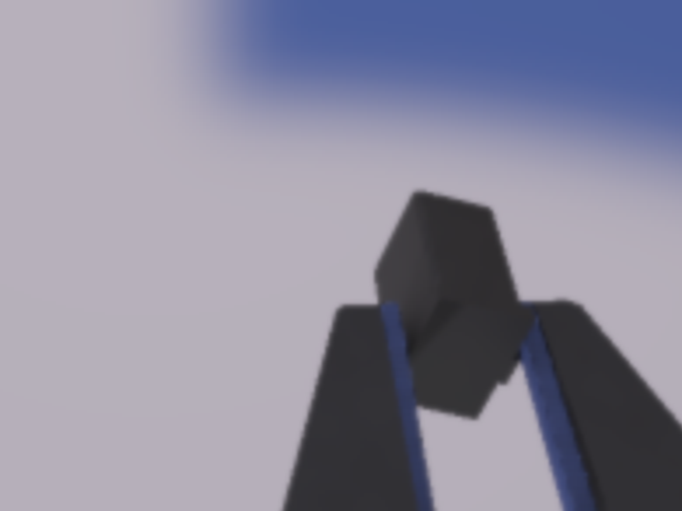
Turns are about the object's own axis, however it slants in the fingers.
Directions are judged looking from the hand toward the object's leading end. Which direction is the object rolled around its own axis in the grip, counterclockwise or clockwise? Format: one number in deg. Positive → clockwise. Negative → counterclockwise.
+19.3
